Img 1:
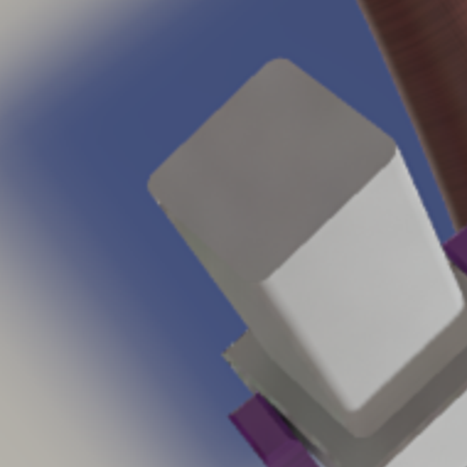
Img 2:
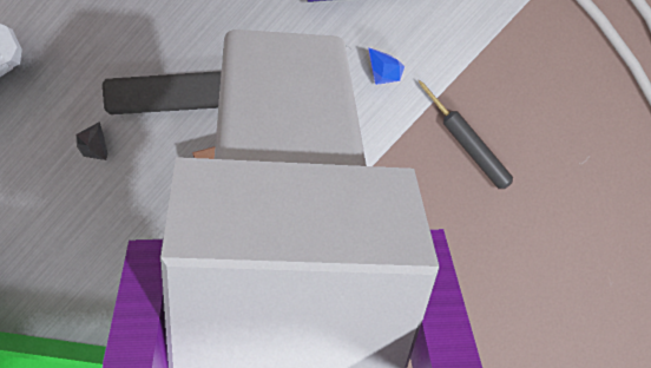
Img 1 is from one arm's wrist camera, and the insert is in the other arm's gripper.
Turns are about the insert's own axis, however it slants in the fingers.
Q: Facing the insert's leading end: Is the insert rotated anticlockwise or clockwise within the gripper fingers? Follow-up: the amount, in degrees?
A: 6° anticlockwise
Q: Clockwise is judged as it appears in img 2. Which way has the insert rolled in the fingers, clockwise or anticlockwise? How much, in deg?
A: 6° clockwise
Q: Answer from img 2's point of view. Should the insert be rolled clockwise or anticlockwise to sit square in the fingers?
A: Anticlockwise
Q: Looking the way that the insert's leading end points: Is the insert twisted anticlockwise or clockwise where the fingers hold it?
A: Clockwise
